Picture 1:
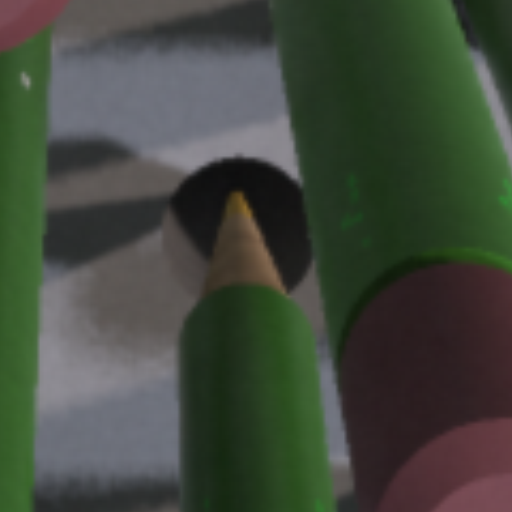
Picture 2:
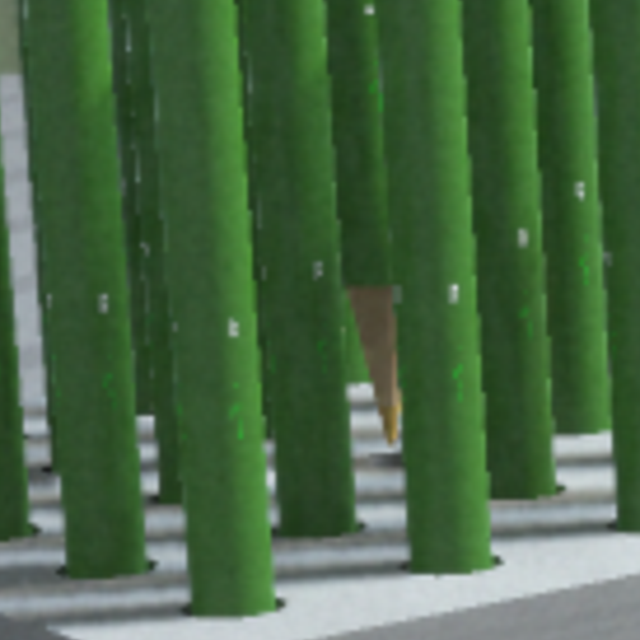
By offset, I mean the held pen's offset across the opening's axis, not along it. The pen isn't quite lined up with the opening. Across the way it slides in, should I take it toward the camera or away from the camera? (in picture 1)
away
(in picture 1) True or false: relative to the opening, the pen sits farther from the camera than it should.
False
